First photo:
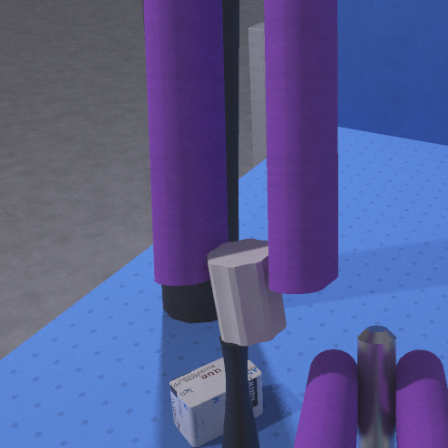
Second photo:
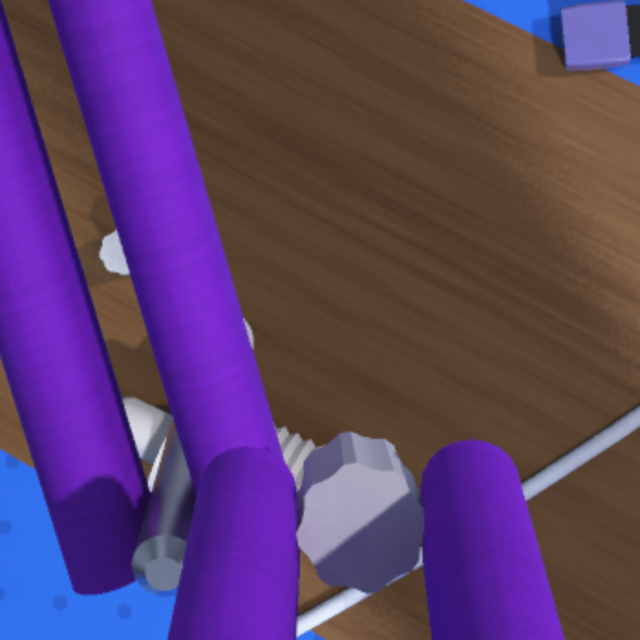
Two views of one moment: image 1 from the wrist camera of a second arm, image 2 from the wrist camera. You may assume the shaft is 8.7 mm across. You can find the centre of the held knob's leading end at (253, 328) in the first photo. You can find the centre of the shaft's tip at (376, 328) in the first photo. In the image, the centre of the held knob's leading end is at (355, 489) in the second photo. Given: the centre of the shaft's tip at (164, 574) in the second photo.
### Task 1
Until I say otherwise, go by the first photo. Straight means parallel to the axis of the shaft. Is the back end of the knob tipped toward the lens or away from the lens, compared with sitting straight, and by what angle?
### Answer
Toward the lens, 11.4°
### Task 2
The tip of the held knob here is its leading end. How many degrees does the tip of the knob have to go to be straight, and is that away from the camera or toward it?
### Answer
11.4°, toward the camera
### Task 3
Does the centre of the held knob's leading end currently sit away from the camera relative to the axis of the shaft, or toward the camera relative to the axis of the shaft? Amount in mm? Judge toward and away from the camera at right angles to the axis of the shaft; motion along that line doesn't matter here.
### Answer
Toward, 3.2 mm
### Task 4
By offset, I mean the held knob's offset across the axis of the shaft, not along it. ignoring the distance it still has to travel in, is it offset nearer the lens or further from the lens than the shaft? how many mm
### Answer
nearer the lens, 3.2 mm
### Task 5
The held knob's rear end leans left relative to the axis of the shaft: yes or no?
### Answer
Yes
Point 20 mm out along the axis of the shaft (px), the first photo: (376, 241)
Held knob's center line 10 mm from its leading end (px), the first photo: (246, 287)
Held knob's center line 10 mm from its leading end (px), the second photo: (358, 509)
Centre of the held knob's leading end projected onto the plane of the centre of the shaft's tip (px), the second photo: (354, 483)
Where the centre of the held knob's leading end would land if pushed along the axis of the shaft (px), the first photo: (253, 336)
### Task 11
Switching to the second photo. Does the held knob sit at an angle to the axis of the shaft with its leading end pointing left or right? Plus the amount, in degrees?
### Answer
Left, 0.2°
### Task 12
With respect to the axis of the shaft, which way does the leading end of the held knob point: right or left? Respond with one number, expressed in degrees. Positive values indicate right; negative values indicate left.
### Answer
-0.2
